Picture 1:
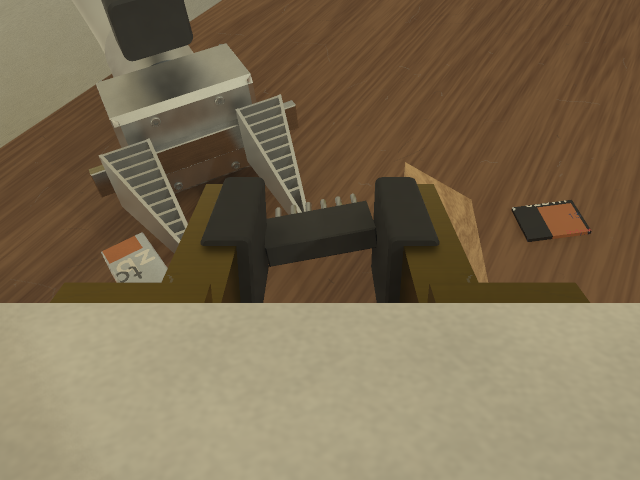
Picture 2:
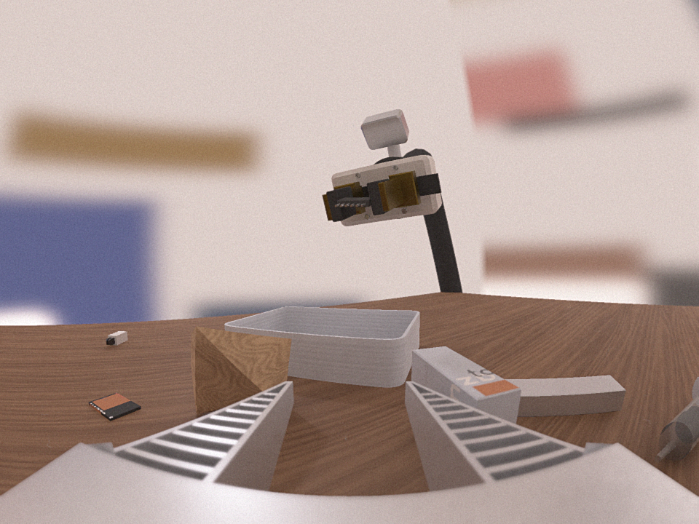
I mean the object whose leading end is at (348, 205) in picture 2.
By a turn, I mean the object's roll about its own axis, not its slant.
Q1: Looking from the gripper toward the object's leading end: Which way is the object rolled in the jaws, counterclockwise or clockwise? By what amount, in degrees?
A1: 10 degrees counterclockwise
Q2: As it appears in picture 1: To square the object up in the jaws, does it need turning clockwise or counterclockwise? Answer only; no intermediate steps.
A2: Clockwise
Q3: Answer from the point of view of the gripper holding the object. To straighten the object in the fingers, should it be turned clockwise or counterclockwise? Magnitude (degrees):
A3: 10 degrees clockwise
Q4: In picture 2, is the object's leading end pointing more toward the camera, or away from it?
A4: Toward
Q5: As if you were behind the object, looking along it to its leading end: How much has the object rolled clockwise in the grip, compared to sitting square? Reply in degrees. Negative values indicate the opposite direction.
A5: -10
